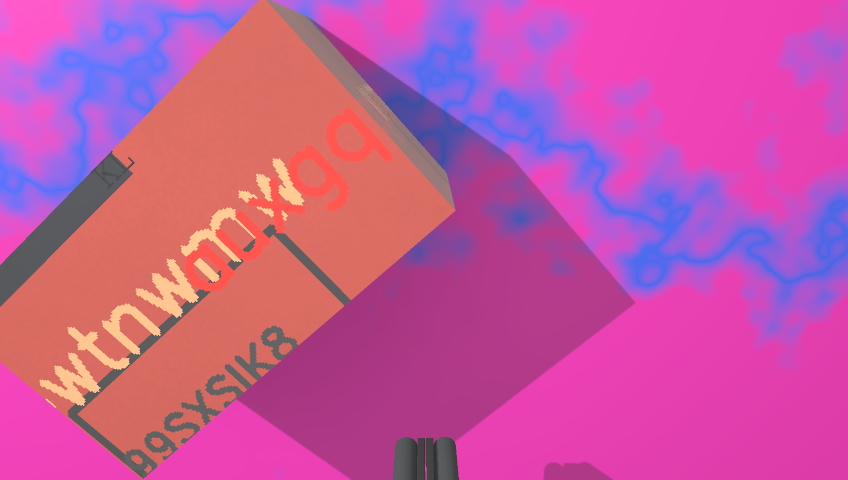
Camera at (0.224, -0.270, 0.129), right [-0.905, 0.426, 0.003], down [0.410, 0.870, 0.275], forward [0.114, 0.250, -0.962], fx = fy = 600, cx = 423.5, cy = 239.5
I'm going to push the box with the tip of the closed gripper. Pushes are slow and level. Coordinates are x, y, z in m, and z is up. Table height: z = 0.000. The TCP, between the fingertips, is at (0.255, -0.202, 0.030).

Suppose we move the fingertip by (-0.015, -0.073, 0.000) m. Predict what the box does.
It slides, and turns counterclockwise by about 40° (seen from above).

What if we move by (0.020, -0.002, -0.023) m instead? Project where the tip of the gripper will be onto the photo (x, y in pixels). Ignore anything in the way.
(343, 434)
